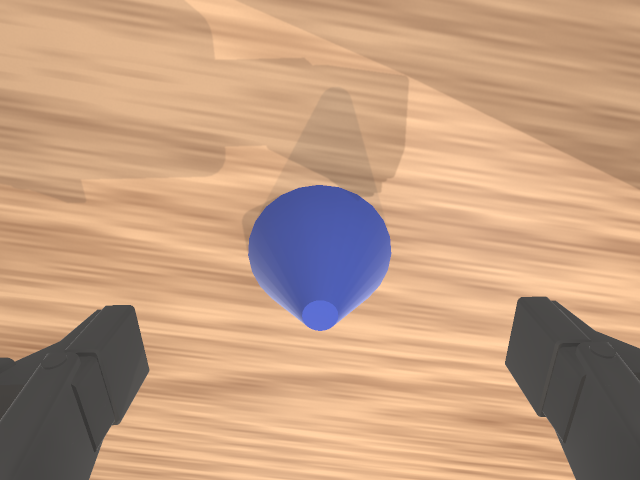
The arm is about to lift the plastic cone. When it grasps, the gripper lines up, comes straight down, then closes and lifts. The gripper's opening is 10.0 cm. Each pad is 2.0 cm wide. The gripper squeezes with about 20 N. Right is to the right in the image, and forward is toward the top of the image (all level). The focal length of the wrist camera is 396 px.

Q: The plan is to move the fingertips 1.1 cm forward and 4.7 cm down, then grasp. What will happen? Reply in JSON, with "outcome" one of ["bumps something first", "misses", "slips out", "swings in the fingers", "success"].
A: {"outcome": "slips out"}
